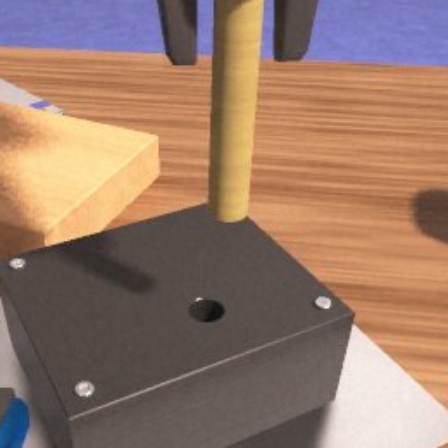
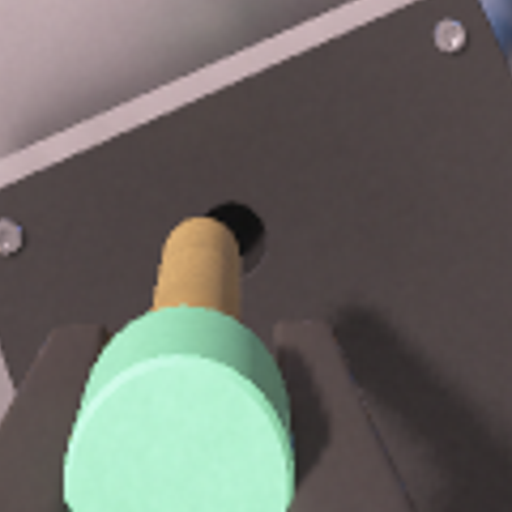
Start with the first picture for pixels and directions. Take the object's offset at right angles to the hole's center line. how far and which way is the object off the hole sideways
3.7 mm right

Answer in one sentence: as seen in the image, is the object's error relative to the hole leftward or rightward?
Its error is rightward.

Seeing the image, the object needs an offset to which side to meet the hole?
The left

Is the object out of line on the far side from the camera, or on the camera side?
On the camera side, 4.5 mm.

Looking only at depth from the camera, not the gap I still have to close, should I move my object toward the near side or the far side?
Toward the far side.

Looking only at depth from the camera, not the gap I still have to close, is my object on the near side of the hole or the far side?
It's on the near side.
